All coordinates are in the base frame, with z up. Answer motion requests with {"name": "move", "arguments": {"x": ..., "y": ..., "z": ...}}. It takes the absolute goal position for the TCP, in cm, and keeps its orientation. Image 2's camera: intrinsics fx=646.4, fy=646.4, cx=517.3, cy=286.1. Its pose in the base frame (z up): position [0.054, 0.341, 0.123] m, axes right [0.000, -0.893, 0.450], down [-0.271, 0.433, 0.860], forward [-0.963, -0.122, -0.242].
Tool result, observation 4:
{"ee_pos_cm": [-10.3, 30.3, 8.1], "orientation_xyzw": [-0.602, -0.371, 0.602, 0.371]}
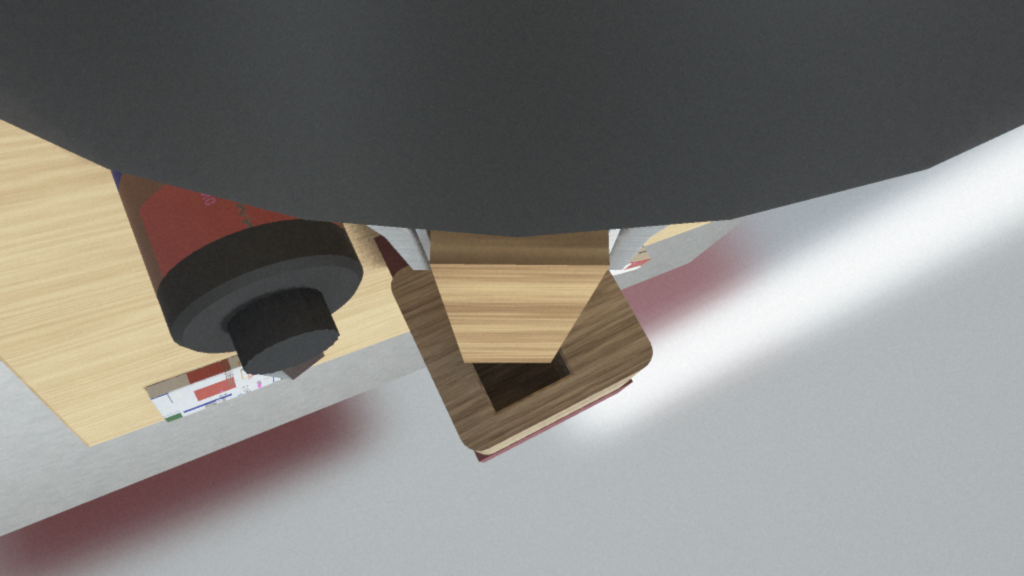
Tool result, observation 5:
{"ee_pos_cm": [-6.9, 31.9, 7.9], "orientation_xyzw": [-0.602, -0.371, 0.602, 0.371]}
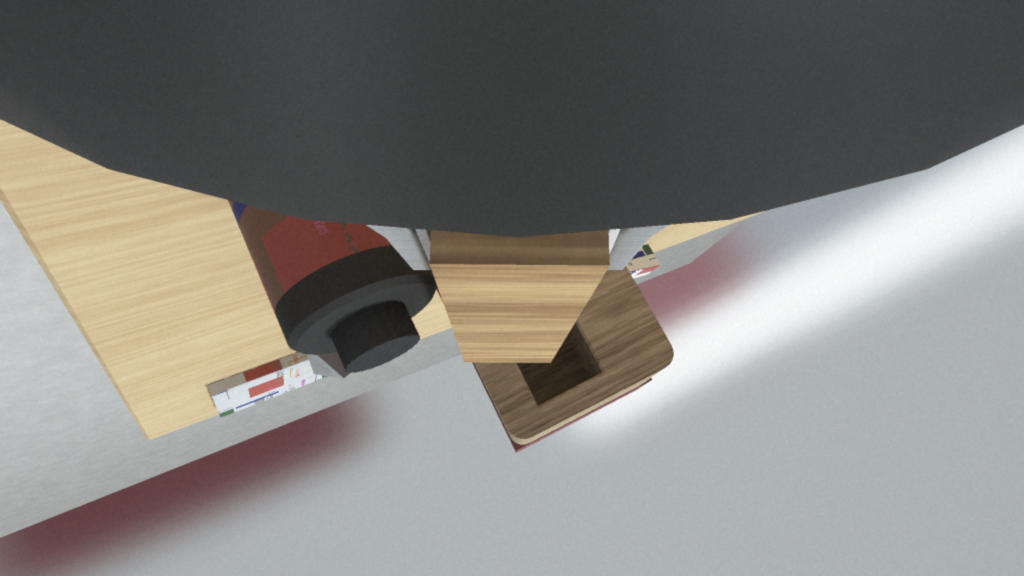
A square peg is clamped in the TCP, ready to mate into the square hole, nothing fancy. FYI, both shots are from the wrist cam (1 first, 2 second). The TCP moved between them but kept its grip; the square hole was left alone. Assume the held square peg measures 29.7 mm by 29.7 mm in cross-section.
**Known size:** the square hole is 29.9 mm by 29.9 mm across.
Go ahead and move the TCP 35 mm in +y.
{"name": "move", "arguments": {"x": -6.9, "y": 35.4, "z": 7.9}}
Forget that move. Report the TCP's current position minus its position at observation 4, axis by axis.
[3.4, 1.6, -0.2]
